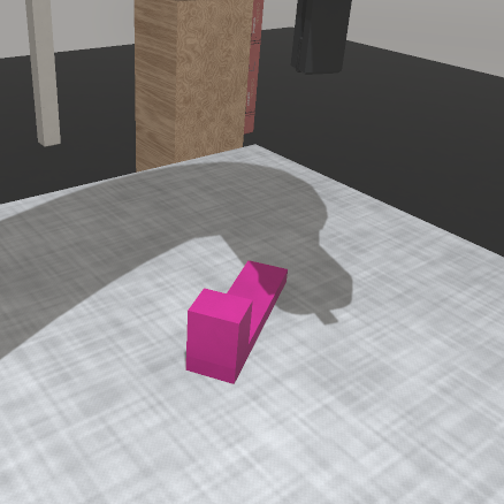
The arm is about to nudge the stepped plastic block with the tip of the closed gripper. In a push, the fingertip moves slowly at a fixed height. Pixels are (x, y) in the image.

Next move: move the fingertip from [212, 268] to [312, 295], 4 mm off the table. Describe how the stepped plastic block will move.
It slides, and turns clockwise by about 40° (seen from above).

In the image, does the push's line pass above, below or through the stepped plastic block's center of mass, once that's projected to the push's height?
Above it

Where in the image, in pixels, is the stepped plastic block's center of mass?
[234, 319]

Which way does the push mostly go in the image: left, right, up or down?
right
